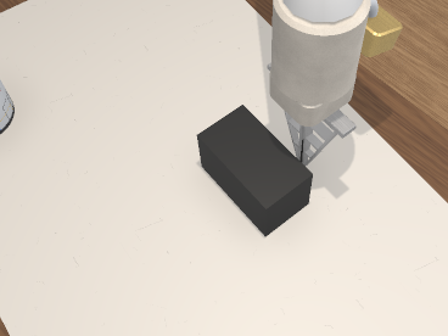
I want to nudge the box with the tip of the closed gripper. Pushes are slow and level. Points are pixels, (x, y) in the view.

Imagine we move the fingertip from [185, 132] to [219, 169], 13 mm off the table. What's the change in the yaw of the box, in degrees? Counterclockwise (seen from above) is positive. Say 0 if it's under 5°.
15
